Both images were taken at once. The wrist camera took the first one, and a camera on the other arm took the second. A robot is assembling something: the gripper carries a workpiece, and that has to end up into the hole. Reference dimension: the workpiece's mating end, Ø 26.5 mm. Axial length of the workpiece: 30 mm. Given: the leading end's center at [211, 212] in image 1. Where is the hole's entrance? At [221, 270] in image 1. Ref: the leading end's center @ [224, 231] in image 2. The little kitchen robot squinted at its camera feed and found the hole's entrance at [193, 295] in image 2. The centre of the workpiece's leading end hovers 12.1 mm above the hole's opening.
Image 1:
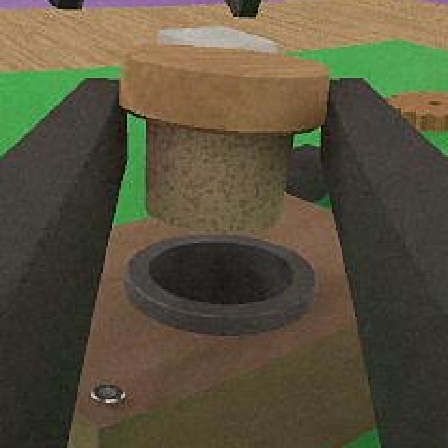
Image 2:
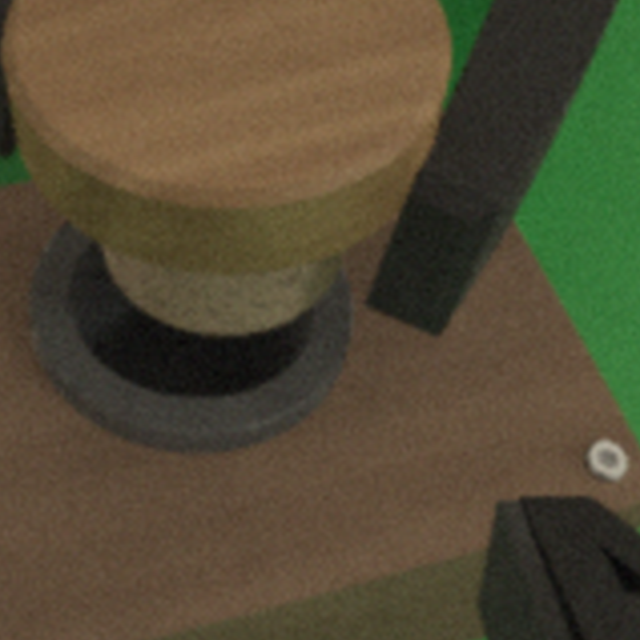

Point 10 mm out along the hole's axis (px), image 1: [224, 223]
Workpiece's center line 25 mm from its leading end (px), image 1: [224, 81]
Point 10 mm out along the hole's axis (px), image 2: [200, 235]
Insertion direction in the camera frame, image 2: [-0.05, 0.52, 0.85]
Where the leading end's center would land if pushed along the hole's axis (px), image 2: [213, 304]
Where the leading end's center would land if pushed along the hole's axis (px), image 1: [208, 269]
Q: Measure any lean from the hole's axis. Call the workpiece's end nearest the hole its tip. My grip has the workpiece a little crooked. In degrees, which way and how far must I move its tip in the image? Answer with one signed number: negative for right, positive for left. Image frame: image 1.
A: -2°
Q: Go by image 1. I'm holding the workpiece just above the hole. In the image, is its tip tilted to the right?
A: No
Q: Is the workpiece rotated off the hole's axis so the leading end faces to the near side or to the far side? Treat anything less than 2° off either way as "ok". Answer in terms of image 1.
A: Near side
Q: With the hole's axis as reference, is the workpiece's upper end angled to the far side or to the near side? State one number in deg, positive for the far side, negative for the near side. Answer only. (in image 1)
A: 6
